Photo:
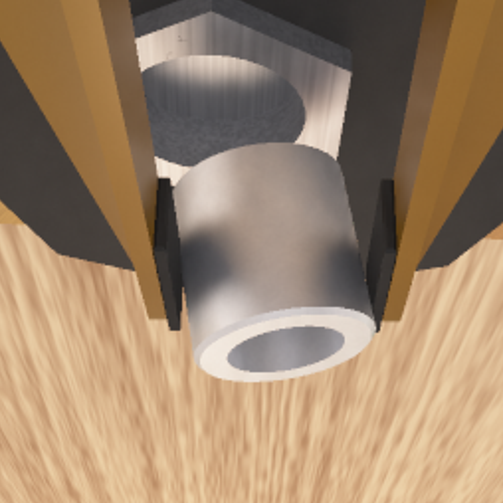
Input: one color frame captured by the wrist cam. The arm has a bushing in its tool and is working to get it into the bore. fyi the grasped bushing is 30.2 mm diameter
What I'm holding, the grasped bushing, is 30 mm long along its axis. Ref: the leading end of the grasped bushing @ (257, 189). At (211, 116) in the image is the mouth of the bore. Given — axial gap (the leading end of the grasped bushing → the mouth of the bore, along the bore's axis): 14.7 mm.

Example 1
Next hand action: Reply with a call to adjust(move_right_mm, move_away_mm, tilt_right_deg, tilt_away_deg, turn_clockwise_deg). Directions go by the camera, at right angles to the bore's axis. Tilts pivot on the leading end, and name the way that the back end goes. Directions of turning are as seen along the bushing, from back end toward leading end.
adjust(-8.5, -1.0, -10, -3, 0)
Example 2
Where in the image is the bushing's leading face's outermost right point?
(341, 180)
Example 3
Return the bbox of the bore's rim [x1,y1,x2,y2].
[117, 55, 305, 169]
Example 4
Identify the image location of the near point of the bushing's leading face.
(261, 143)
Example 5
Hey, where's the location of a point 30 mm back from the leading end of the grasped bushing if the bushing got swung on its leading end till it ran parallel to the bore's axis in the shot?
(254, 345)
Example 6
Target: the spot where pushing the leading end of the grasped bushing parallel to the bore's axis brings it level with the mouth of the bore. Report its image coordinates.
(258, 122)
